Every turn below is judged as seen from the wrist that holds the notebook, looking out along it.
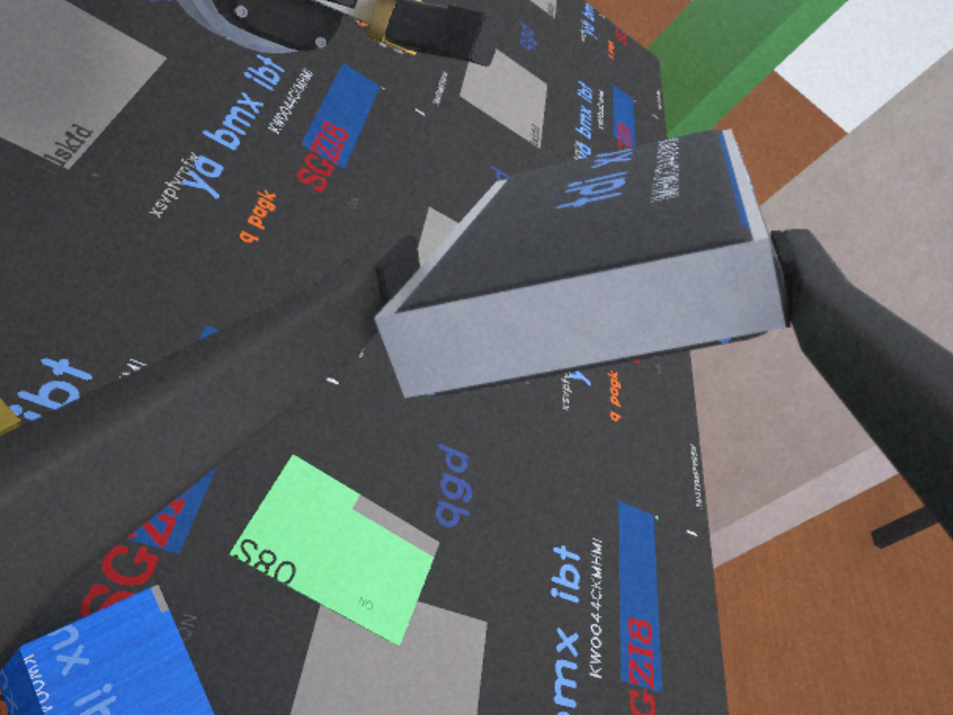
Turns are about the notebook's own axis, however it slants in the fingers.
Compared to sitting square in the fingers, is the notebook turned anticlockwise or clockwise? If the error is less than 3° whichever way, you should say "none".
anticlockwise
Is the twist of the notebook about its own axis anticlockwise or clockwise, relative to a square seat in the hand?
anticlockwise
